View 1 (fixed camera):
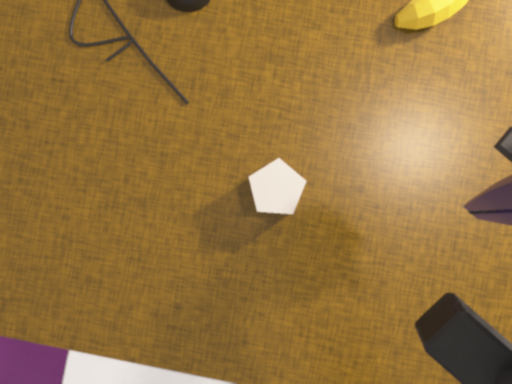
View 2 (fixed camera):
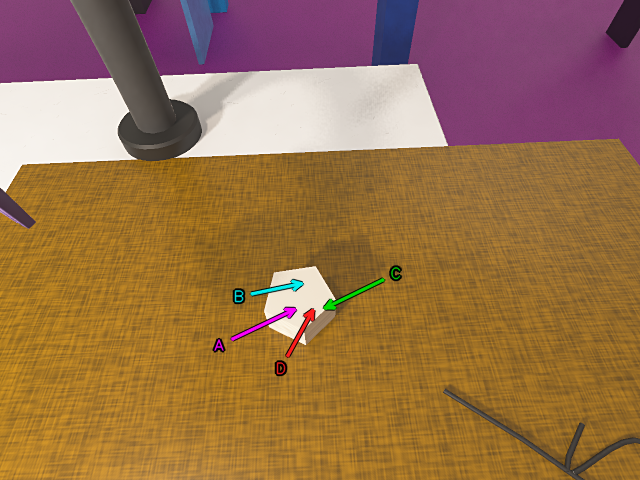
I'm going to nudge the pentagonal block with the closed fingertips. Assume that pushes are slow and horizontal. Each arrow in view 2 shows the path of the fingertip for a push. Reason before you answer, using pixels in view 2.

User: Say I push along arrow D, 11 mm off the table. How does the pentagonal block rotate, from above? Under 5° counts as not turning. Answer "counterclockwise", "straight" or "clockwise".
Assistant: Center of mass: (299, 303)
Path: (287, 355) to (312, 310)
Looking along the push, its line passes 11 mm right of the center of mass.
Pushing on the right turns it counterclockwise.
Answer: counterclockwise
